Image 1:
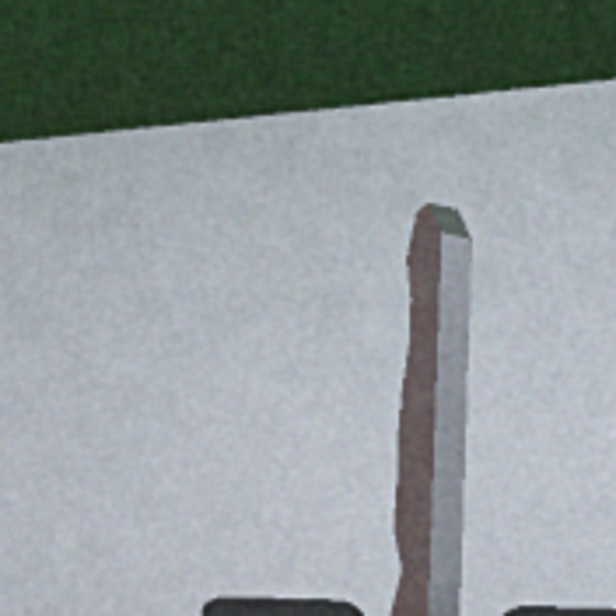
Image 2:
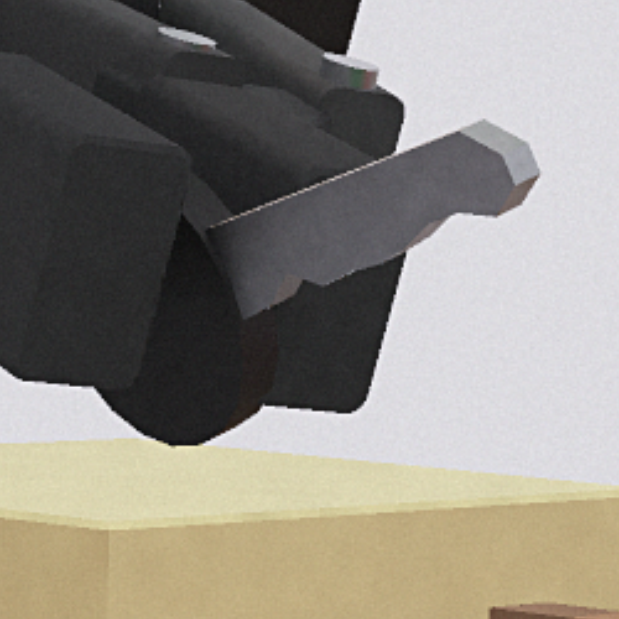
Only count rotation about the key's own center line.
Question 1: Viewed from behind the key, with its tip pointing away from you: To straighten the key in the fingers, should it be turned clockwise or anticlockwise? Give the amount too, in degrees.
Anticlockwise, 26°

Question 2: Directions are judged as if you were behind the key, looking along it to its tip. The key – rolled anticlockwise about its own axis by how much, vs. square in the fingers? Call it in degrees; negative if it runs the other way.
-26

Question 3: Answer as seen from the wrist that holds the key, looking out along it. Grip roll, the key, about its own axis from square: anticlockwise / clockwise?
Clockwise

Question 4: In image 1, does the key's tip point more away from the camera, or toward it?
Away

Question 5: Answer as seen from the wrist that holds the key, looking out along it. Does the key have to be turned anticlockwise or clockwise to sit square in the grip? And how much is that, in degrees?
Anticlockwise, 26°
